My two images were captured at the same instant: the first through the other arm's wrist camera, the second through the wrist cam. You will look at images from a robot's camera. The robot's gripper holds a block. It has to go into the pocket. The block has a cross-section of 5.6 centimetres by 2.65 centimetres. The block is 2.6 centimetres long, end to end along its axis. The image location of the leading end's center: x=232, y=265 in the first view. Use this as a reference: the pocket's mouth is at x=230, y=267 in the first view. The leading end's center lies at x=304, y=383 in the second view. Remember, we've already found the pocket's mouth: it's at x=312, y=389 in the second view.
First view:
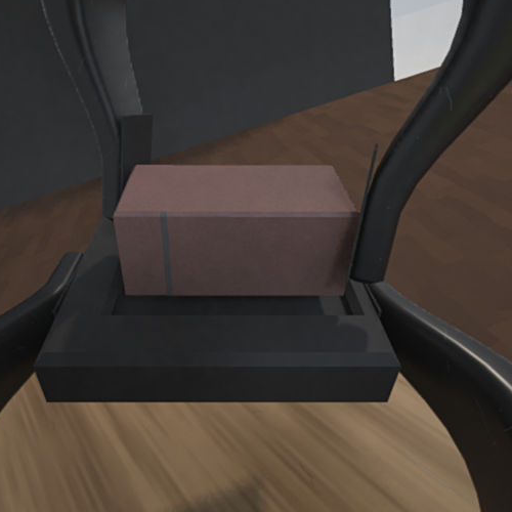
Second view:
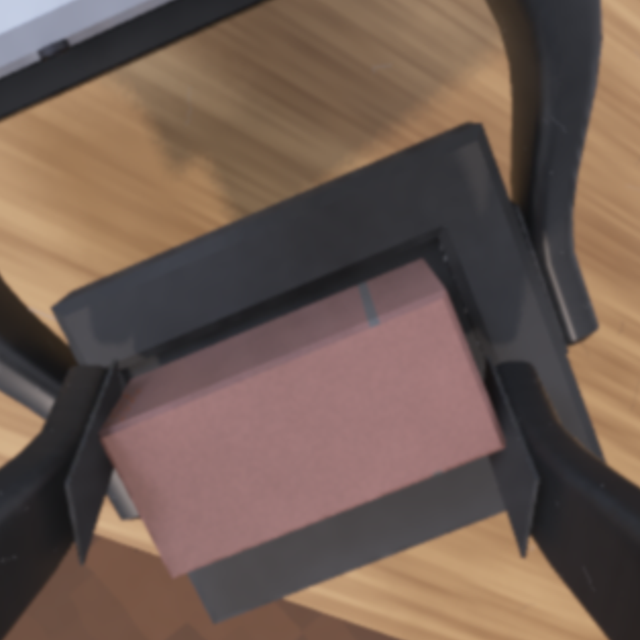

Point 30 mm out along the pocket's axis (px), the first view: x=232, y=176
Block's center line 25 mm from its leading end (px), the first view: x=235, y=188
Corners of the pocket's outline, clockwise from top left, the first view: x=133, y=234, x=324, y=234, x=354, y=309, x=110, y=309
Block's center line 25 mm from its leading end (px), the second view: x=303, y=440
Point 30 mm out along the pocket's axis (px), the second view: x=313, y=460
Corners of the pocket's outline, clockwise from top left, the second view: x=116, y=373, x=439, y=238, x=504, y=405, x=195, y=529
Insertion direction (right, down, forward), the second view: [-0.02, -0.22, 0.97]
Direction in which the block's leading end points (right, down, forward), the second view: [-0.01, -0.22, 0.97]
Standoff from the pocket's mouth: 3.1 mm
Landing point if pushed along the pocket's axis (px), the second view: x=304, y=377
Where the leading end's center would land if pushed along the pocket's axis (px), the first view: x=232, y=273
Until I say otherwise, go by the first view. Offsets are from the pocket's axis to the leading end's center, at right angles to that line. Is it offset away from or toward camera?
Toward
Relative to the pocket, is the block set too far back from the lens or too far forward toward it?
Too far forward toward the lens, 2.7 mm.
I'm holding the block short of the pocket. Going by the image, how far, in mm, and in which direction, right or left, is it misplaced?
0.6 mm, right
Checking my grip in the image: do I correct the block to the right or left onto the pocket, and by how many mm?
Left, 0.6 mm
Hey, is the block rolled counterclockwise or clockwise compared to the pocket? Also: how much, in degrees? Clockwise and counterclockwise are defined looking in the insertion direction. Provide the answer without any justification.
0 degrees
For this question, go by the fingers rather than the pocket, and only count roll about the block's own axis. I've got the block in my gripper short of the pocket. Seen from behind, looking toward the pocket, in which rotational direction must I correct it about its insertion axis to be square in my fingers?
Clockwise
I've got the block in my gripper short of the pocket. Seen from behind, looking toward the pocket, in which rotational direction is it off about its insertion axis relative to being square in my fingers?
Counter-clockwise
